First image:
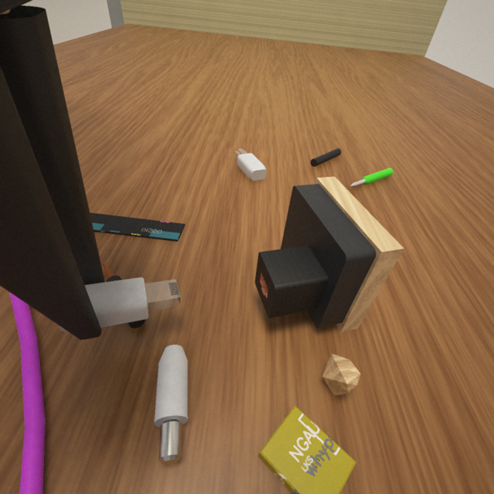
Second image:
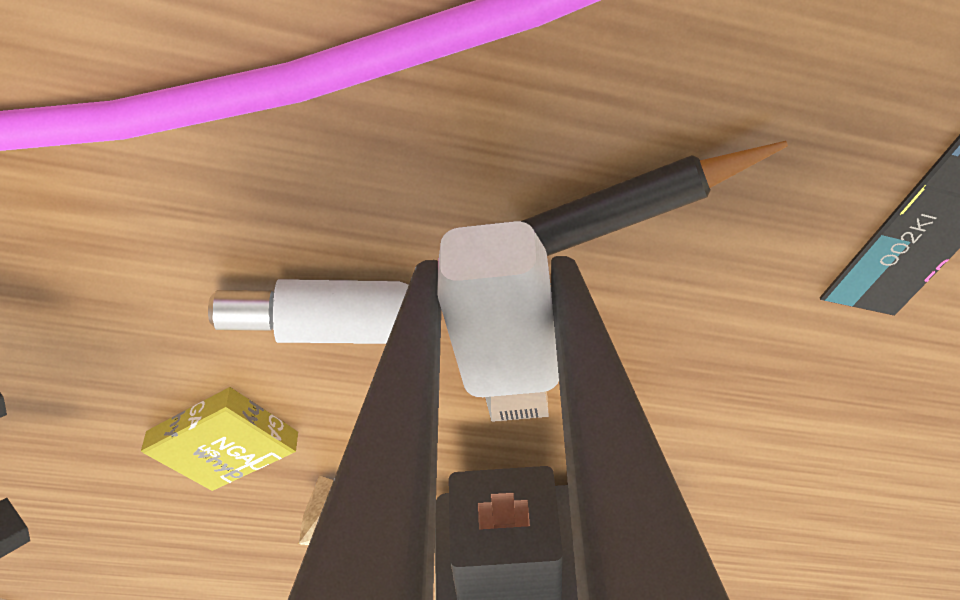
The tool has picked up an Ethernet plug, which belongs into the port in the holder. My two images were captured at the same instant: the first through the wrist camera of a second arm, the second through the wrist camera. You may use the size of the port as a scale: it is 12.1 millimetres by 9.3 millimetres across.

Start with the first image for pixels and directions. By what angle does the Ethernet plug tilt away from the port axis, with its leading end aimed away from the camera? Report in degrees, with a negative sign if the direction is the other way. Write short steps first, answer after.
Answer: If it were straight, the Ethernet plug would be seen about 90° from end-on
It's seen about 82° from end-on
Its rear end leans 90 - 82 = 8° toward the camera, so its leading end points away from the camera
Answer: 8
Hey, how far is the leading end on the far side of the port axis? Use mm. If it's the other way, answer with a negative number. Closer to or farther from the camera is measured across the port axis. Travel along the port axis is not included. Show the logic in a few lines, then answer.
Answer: The first image: leading end at [178, 292], port at [263, 285]
The second image: leading end at [519, 405], port at [503, 514]
Let g be the gap along the axis, d the offset away from the first image's camera, and s the offset downward in the first image
s ≈ -3.7 mm
In the first image it looks 42.3 mm out along the axis: 0.96 g + 0.28 d = 42.3
In the second image it looks 4.9 mm across the axis (right is positive): 0.64 d - 0.77 s = 4.9
Solving: g = 43.1 mm, d = 3.2 mm
Answer: 3.2
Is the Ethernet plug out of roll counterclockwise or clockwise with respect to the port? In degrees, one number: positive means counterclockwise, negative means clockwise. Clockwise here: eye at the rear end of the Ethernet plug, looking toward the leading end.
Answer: -2
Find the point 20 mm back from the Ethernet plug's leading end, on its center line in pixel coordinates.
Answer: [134, 299]
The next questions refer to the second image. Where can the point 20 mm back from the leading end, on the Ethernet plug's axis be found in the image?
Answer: [508, 351]
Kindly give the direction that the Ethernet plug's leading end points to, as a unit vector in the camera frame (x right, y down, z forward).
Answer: [0.14, 0.59, 0.79]
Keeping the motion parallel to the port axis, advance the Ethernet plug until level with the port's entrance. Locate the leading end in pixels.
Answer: [523, 512]
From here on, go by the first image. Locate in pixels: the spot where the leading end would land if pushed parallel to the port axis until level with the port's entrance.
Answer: [261, 278]
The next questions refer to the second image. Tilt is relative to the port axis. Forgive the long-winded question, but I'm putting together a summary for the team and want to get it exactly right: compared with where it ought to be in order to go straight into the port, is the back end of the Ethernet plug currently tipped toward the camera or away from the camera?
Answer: Toward
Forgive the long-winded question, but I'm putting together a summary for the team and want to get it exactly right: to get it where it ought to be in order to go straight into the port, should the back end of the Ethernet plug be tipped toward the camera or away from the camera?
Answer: Away
